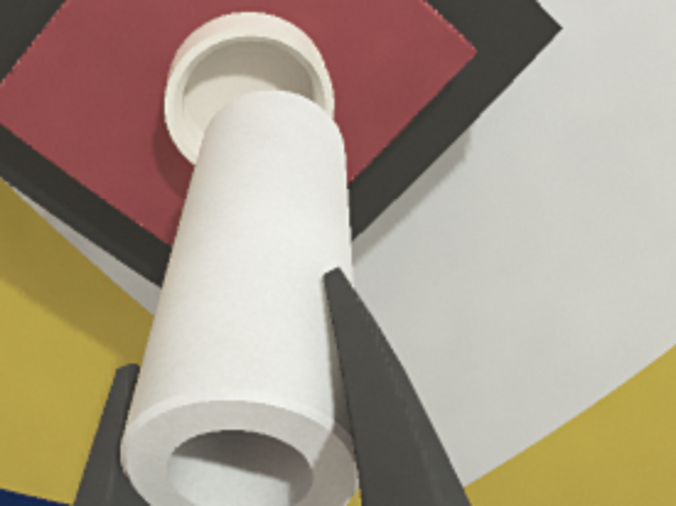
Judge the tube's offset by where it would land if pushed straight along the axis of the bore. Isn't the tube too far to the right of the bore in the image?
Yes

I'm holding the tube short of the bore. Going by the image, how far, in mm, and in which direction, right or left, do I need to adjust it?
4 mm, left

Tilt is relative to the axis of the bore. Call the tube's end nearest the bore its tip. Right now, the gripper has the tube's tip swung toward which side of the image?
Right

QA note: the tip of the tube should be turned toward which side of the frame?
Left

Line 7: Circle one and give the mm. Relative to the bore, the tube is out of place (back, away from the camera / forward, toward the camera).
Back, away from the camera, 4 mm

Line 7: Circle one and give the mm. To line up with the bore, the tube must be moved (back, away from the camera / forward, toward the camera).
Forward, toward the camera, 4 mm

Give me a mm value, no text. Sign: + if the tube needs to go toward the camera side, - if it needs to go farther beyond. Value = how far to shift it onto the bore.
4
